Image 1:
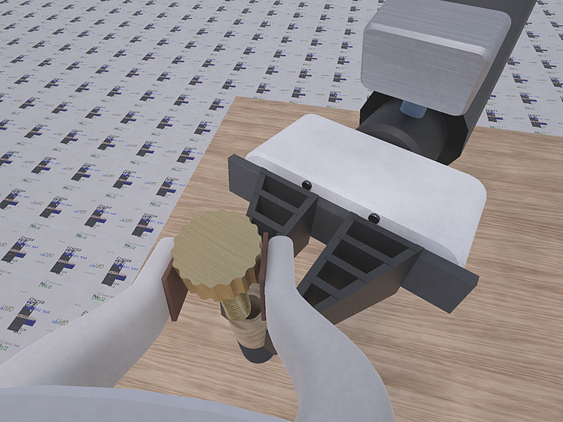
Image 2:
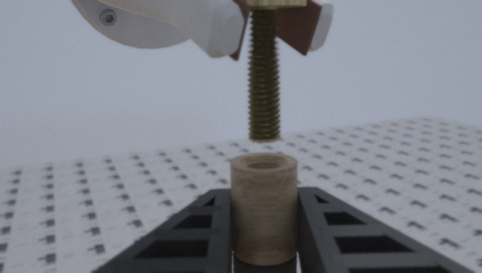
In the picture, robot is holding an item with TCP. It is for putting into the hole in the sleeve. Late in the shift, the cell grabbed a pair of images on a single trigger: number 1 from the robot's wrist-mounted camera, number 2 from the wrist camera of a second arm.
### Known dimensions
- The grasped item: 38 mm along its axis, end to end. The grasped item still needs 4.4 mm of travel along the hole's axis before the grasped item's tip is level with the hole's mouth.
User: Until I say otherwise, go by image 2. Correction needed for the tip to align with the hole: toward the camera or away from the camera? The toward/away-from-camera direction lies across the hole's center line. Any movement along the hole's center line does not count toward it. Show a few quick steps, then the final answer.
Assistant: Image 2: tip at (264, 139), hole at (263, 161)
Image 1: tip at (238, 309), hole at (248, 305)
Let g be the gap along the axis, d the offset away from image 2's camera, and s the offset to the right in image 2
s ≈ 0.2 mm
In image 2 it looks 5.3 mm out along the axis: 0.96 g + 0.29 d = 5.3
In image 1 it looks -3.4 mm across the axis (right is positive): -0.82 d - 0.57 s = -3.4
Solving: g = 4.3 mm, d = 4.0 mm
=> toward

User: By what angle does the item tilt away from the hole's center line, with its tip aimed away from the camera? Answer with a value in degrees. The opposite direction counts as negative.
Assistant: 0

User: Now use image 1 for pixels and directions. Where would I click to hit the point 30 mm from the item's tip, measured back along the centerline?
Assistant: (222, 262)

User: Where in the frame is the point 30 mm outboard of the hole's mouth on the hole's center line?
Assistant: (237, 259)

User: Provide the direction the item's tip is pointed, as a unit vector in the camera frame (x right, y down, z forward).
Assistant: [0.01, 0.61, 0.79]

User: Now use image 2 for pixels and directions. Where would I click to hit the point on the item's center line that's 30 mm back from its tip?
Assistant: (263, 7)

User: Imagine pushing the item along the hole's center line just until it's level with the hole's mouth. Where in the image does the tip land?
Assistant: (264, 156)

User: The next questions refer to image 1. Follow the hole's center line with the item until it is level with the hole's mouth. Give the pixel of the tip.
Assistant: (240, 314)
